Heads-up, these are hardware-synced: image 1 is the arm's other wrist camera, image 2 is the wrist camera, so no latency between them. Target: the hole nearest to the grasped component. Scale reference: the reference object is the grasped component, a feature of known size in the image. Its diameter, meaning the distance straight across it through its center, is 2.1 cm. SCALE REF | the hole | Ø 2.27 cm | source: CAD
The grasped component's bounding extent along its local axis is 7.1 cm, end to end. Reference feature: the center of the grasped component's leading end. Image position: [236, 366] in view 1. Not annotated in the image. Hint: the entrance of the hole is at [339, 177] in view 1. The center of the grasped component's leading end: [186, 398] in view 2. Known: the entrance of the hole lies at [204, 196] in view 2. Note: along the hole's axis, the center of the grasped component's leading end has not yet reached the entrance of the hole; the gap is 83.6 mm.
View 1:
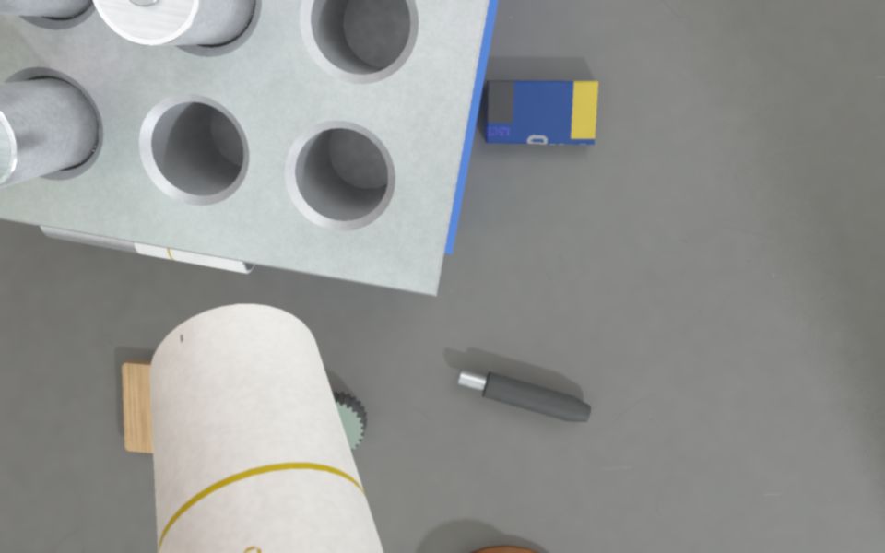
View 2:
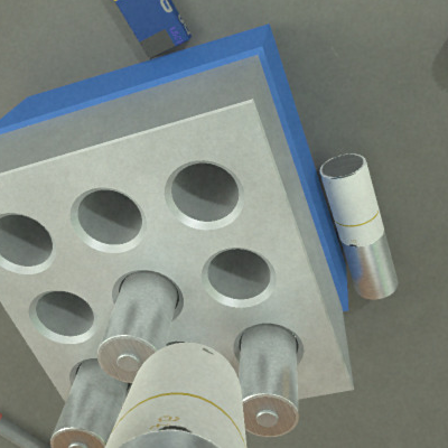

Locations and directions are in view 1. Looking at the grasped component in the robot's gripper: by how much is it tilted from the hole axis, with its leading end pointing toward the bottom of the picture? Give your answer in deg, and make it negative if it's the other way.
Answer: -18

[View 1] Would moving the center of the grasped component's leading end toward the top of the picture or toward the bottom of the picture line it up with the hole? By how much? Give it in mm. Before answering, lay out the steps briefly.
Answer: Leading end at [236, 366], hole at [339, 177]
Gap along the axis ≈ 83.6 mm
Pushed straight in, it lands at [351, 213]
Its miss has a component of 36.2 px toward the bottom of the picture
Scale that way ≈ 4.1 px/mm
Offset = 36.2 / 4.1 = 8.8 mm
=> up, 8.8 mm
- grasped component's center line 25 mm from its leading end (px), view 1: [267, 529]
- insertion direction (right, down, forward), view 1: [0.06, -0.31, 0.95]
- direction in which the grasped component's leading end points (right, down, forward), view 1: [-0.34, -0.57, 0.74]
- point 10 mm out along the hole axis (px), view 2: [200, 212]
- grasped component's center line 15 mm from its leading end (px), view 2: [180, 434]
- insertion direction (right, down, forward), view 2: [0.08, -0.43, 0.90]
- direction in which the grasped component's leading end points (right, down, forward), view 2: [-0.02, 0.06, 1.00]
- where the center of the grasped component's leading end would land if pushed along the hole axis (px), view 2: [224, 180]

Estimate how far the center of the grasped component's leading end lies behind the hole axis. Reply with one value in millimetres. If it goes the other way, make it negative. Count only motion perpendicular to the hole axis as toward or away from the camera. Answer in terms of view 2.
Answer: -7.4

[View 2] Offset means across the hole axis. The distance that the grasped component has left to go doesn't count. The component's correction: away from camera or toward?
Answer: Away from the camera.
